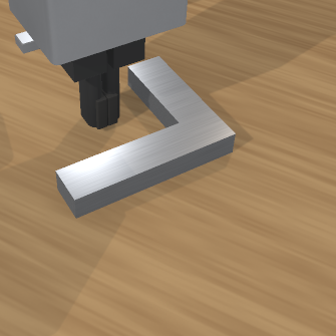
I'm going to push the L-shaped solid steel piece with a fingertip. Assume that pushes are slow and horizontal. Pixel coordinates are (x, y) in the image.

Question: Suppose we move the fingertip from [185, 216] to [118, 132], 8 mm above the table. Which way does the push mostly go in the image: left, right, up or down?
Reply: up

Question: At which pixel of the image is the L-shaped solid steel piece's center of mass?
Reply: [156, 135]

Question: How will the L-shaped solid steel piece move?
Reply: It slides, and turns clockwise by about 30° (seen from above).
